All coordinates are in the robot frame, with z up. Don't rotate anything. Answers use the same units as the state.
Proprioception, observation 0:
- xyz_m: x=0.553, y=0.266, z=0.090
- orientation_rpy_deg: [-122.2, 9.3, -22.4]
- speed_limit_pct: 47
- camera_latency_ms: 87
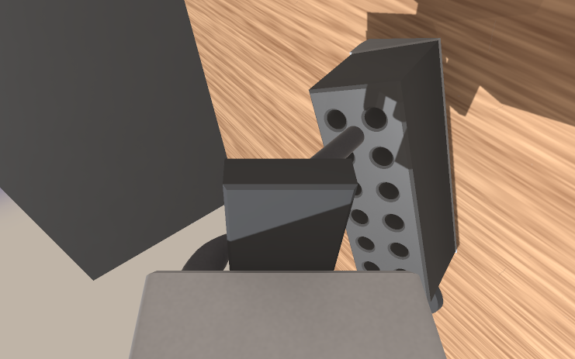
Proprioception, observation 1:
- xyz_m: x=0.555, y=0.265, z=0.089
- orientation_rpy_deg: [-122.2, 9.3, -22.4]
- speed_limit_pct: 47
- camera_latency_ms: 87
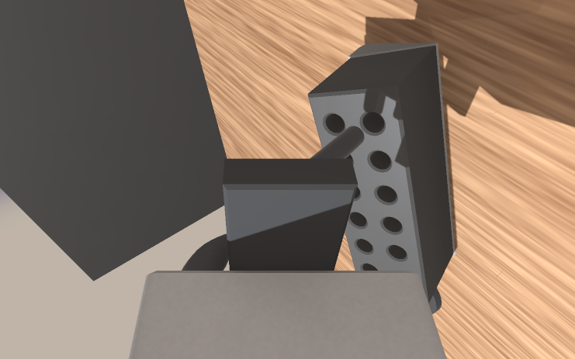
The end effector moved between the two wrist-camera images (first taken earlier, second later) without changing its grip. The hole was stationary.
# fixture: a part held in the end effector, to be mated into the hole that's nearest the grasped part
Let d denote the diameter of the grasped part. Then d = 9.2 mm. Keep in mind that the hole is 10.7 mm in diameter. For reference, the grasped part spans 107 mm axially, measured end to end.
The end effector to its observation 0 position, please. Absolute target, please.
x=0.553, y=0.266, z=0.090
